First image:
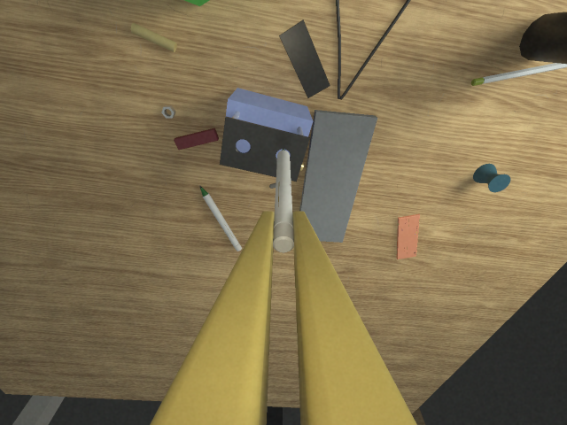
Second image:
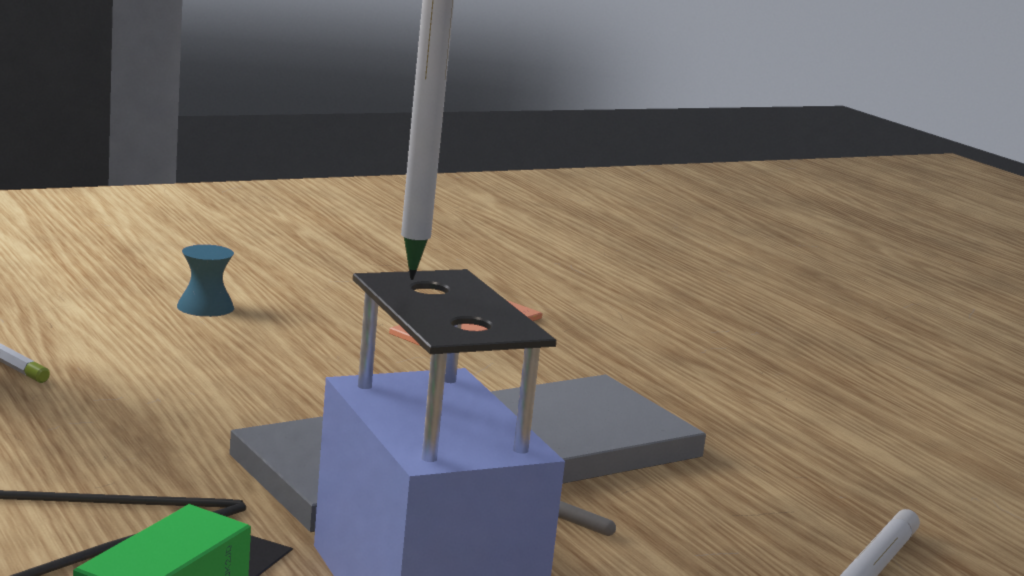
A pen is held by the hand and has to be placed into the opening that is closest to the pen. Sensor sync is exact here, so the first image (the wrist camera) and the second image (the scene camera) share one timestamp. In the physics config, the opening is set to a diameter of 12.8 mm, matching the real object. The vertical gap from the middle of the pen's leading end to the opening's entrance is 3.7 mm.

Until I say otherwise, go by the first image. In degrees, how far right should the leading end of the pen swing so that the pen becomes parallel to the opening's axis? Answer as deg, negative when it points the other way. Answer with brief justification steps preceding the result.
Leading end at (283, 149)
50 mm back along its center line: (283, 174)
If it were straight, that would be at (284, 174)
The difference has a component of 0.7 px left
At about 1.42 px/mm, that's 0.7 / 1.42 = 0.5 mm
Its back end leans asin(0.5 / 50) = 1° that way, so its leading end points right
So: -1
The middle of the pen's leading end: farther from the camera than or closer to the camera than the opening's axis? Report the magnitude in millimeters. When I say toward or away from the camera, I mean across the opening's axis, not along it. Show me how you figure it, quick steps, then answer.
The first image: leading end at (283, 149), opening at (283, 156)
The second image: leading end at (411, 279), opening at (430, 287)
Let g be the gap along the axis, d the offset away from the first image's camera, and s the offset to the right in the first image
s ≈ 0.5 mm
In the first image it looks -5.8 mm out along the axis: 0.37 g + 0.93 d = -5.8
In the second image it looks 2.2 mm out along the axis: 0.95 g + 0.19 d + 0.24 s = 2.2
Solving: g = 3.7 mm, d = -7.7 mm
So: closer, 7.7 mm
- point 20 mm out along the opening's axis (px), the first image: (283, 165)
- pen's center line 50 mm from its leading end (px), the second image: (425, 135)
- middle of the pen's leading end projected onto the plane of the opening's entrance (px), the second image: (411, 289)
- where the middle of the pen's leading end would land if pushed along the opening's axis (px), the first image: (283, 147)
